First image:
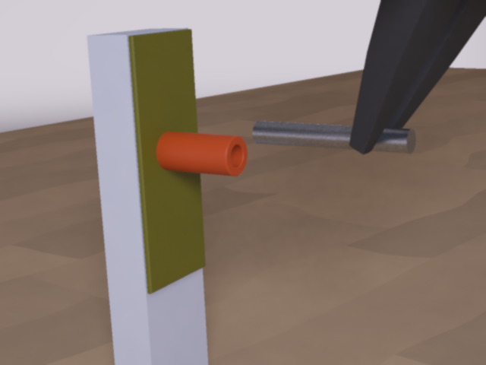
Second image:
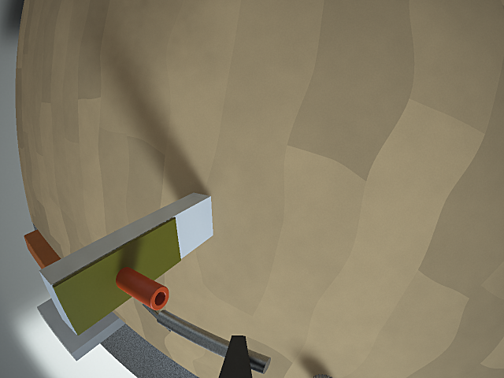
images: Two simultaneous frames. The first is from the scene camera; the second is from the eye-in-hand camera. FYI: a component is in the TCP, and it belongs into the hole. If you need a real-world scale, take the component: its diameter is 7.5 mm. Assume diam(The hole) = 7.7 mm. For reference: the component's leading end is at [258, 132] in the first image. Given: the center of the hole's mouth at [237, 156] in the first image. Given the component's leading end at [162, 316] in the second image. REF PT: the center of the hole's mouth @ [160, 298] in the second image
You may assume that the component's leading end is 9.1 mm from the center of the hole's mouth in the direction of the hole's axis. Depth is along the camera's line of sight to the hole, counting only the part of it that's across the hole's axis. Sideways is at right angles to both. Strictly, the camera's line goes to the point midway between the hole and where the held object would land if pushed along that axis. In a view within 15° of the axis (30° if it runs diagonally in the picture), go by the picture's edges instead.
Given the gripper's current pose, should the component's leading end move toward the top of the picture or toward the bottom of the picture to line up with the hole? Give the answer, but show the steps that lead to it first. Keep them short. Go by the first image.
Tip at [258, 132], hole at [237, 156]
Gap along the axis ≈ 9.1 mm
Pushed straight in, it lands at [235, 131]
Its miss has a component of 24.9 px toward the top of the picture
Scale that way ≈ 2.97 px/mm
Offset = 24.9 / 2.97 = 8.4 mm
=> Down

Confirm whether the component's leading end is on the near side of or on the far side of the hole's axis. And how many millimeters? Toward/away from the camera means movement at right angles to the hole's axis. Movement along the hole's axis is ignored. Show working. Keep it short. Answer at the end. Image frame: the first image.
The first image: tip at [258, 132], hole at [237, 156]
The second image: tip at [162, 316], hole at [160, 298]
Let g be the gap along the axis, d the offset away from the first image's camera, and s the offset downward in the first image
s ≈ -8.4 mm
In the first image it looks 6.3 mm out along the axis: 0.84 g + 0.54 d + 0.01 s = 6.3
In the second image it looks 4.6 mm out along the axis: 0.8 g - 0.41 d + 0.44 s = 4.6
Solving: g = 9.1 mm, d = -2.4 mm
=> 2.4 mm to the near side

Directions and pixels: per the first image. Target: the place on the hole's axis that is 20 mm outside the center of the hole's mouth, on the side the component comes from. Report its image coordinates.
[288, 160]

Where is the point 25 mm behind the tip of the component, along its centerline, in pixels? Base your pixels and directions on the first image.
[326, 136]

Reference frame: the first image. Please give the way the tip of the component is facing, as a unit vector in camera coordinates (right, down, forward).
[-0.84, -0.08, 0.53]

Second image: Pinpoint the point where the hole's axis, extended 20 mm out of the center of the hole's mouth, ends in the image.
[191, 314]

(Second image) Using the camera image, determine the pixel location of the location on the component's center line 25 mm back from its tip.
[205, 339]

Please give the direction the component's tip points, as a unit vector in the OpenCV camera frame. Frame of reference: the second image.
[-0.89, -0.15, 0.42]

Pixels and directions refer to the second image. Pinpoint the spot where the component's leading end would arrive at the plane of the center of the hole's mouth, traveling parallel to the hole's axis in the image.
[149, 308]

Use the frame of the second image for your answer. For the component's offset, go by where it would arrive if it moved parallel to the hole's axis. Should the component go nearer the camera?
No

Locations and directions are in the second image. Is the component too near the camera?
Yes
